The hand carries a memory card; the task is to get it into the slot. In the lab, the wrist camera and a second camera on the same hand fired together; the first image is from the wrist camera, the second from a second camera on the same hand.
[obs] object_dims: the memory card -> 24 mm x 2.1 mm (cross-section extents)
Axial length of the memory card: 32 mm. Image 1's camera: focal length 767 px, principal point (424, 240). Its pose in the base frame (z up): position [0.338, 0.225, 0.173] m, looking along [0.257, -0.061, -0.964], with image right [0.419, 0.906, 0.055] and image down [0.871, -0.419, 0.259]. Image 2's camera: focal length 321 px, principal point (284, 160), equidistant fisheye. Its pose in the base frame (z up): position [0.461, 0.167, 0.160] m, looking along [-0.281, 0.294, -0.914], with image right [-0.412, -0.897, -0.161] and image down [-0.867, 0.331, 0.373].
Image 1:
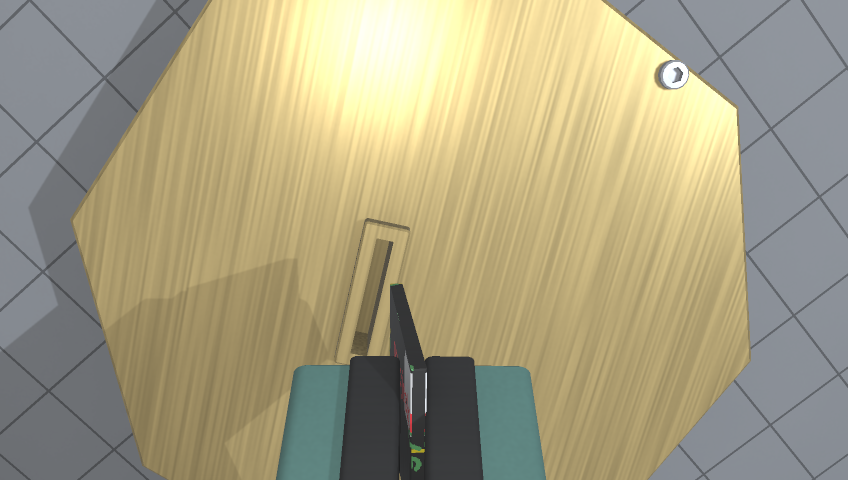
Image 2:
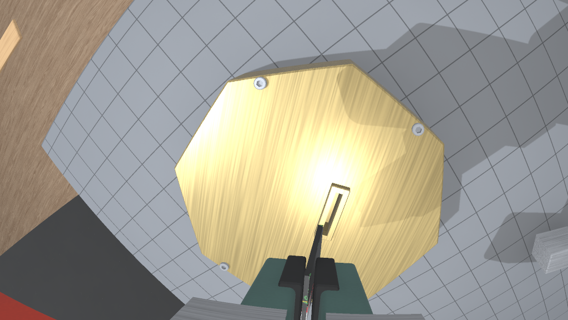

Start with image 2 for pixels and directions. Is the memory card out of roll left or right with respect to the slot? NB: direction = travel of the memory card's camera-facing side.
left
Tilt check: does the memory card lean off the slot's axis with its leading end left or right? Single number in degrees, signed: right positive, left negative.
4
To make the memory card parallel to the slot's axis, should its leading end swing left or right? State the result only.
left
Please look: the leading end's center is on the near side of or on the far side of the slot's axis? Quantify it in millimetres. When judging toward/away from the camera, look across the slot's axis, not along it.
0 mm
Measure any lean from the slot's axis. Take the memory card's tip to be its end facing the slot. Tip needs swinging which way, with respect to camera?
Toward the camera.
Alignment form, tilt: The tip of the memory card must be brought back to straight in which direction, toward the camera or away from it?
The tip must be brought back 2° toward the camera.
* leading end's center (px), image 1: (395, 349)
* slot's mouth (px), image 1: (371, 298)
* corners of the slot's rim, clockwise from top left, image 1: (376, 238), (393, 241), (366, 356), (350, 353)
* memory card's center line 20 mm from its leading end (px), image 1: (408, 407)
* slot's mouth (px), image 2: (331, 215)
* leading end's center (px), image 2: (318, 248)
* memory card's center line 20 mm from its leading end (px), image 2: (310, 279)
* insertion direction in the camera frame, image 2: [0.16, -0.37, 0.91]
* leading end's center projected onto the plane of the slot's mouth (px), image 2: (322, 215)
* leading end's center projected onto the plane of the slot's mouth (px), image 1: (393, 296)
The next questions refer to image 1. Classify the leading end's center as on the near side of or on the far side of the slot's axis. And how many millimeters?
0 mm
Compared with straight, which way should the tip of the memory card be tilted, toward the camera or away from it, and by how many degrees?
Away from the camera, 2°
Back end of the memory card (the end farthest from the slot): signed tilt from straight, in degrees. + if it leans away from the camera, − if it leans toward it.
2°
